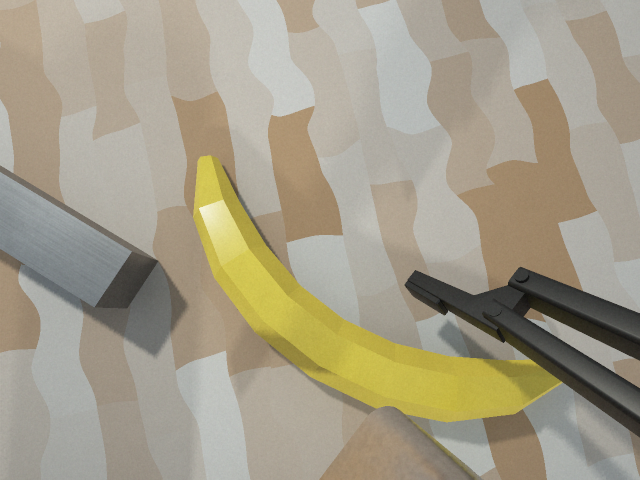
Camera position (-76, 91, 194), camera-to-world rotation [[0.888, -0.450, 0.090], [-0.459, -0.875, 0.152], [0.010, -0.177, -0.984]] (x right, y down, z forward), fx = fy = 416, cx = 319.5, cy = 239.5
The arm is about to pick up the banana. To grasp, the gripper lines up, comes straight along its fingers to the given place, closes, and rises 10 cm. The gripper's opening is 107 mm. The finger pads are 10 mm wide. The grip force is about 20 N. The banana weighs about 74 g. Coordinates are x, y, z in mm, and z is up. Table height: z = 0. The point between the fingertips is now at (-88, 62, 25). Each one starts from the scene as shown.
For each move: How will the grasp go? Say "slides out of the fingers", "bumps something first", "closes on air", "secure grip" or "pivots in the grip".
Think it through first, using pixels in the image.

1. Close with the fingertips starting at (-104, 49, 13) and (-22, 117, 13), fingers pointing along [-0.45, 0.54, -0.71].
Open fingertips: (301, 440) and (394, 205)
Their height above the table: 13 mm
Way in: clear.
The fingers overlap it by 21 mm from their tips.
Width at the pads: 27 mm
Once gripped, the pads press on it head-on.
Weight: about 74 g
Center of mass: (340, 325)
The pads can hold that.
Answer: secure grip

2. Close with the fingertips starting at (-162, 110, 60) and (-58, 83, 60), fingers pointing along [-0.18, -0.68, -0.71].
Open fingertips: (36, 387) and (376, 311)
Their height above the table: 60 mm
Way in: clear.
Between the pads: nothing. They close 47 mm short of it.
Answer: closes on air
